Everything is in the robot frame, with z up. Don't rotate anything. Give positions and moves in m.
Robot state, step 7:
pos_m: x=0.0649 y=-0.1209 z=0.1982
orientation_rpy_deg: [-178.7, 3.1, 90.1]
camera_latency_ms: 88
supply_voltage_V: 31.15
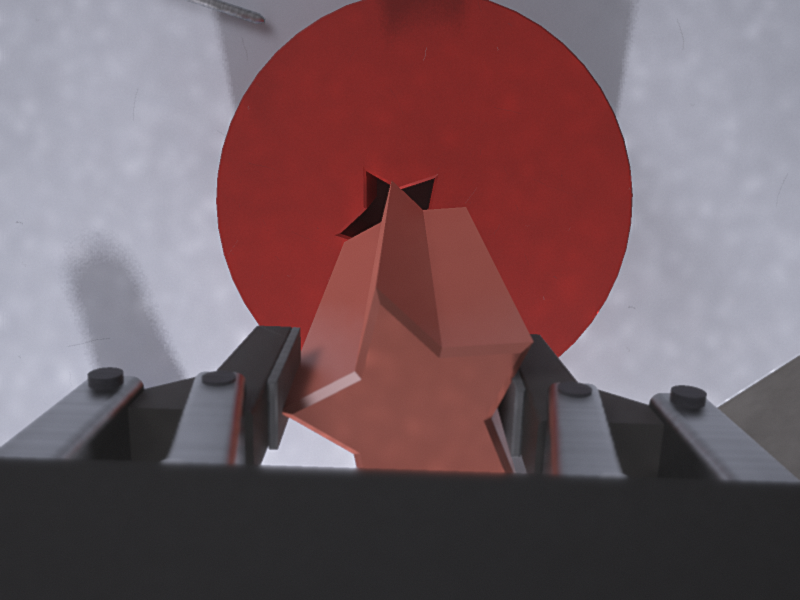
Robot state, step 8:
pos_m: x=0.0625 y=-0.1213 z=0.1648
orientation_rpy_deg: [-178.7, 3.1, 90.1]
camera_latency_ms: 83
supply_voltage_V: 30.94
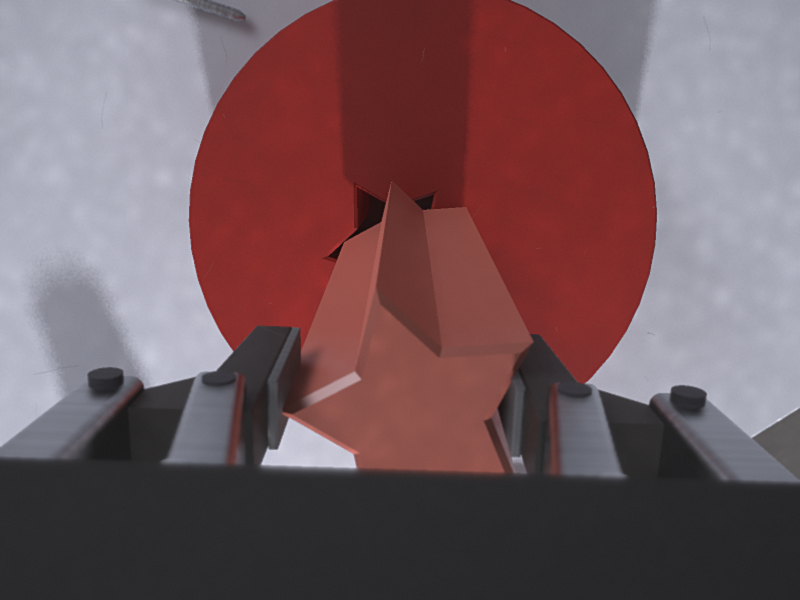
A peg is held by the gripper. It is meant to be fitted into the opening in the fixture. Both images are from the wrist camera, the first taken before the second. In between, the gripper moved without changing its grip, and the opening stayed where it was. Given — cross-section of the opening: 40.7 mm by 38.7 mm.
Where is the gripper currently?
x=0.0625 y=-0.1213 z=0.1648
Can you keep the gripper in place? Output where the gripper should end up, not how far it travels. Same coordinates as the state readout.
x=0.0625 y=-0.1213 z=0.1648
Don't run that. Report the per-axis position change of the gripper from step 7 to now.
x=-0.0024 y=-0.0004 z=-0.0334
